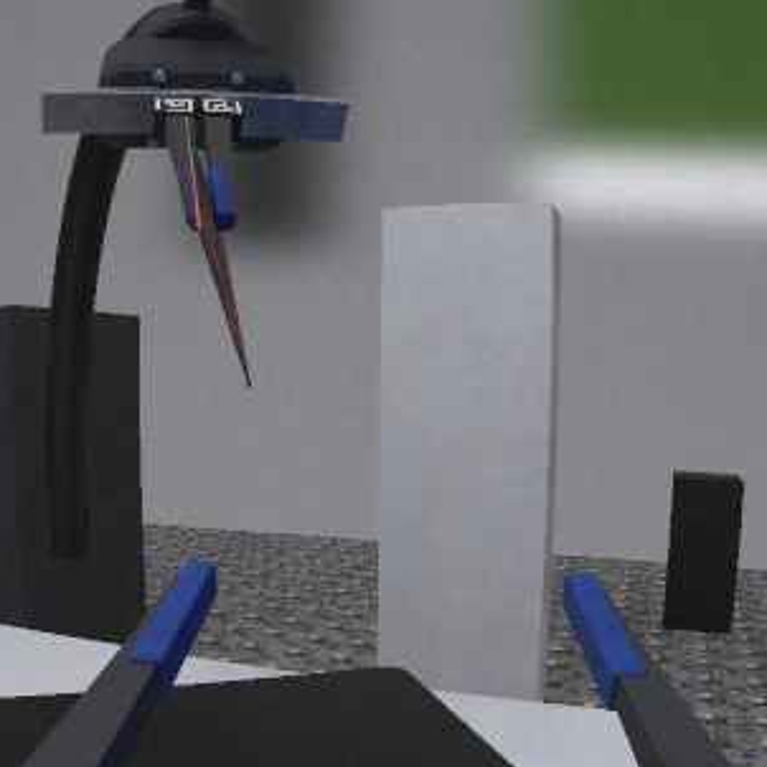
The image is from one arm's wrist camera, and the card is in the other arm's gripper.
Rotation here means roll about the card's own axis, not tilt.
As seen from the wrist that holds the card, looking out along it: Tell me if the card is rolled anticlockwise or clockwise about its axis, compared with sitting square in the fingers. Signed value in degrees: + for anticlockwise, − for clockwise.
-20
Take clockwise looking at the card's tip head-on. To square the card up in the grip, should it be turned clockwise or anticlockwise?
Clockwise
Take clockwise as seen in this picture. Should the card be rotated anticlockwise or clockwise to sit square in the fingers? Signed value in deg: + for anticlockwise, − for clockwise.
-20
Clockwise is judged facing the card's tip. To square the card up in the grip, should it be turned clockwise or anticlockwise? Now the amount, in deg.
20 degrees clockwise
